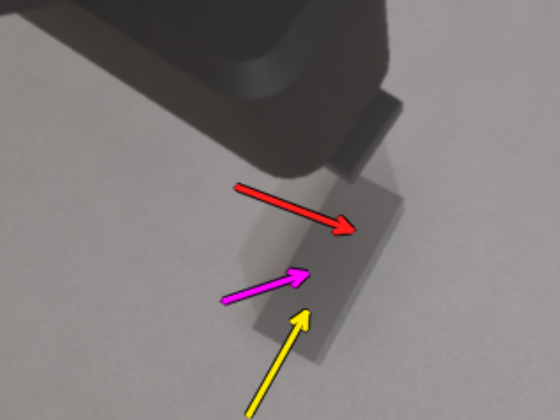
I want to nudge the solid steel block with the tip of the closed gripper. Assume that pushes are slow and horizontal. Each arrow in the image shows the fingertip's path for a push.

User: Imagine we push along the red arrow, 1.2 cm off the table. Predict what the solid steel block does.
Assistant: It slides, and turns clockwise by about 40° (seen from above).
